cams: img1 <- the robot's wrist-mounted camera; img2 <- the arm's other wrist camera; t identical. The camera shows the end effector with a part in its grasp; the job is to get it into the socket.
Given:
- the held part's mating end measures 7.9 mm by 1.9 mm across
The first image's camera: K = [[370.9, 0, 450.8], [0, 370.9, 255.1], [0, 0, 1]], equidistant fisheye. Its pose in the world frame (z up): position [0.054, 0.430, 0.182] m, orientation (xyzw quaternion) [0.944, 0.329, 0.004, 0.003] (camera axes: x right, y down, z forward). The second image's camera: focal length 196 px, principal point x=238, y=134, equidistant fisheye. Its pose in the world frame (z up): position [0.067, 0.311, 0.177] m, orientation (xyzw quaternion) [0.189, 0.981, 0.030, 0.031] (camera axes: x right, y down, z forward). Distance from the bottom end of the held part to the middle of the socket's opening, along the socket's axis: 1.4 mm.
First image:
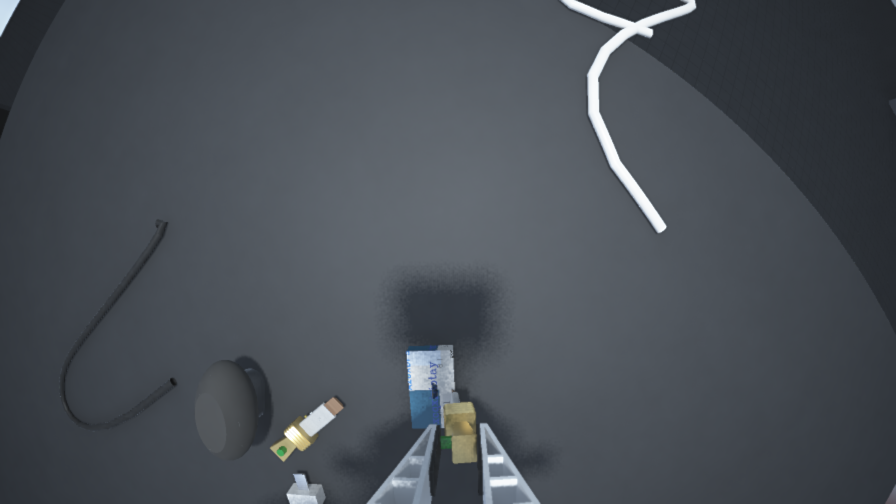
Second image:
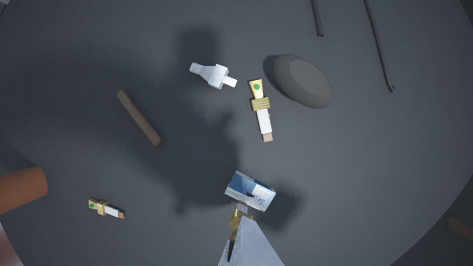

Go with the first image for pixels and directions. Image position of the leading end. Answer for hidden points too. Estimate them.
x=453, y=395

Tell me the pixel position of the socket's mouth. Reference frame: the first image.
x=434, y=390

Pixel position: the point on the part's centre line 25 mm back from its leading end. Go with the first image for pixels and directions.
x=458, y=416

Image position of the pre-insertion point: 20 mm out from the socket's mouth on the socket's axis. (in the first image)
x=433, y=407

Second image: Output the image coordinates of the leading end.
x=242, y=202

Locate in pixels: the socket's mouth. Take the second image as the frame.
x=249, y=194

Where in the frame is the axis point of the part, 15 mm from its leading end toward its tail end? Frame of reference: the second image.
x=241, y=210

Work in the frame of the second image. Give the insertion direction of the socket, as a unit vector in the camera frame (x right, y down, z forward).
[0.05, -0.07, 1.00]

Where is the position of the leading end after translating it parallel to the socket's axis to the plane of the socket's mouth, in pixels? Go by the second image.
x=242, y=201

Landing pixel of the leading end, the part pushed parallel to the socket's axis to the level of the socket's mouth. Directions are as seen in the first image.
x=453, y=394

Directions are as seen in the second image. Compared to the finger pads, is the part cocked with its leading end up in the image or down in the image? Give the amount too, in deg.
6 degrees up

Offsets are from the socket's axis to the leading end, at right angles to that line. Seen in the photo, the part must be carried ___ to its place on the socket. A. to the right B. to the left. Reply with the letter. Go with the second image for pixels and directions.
A

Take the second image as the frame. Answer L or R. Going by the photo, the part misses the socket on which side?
L

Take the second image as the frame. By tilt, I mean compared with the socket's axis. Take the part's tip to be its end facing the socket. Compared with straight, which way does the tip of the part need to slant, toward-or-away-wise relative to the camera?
Away from the camera

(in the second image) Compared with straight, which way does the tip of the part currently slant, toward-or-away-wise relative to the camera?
Toward the camera

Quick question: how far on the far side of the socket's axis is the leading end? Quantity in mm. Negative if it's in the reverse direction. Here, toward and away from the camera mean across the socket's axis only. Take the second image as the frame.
7.1

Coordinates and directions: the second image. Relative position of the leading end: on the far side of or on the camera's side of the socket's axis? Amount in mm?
7.1 mm to the far side
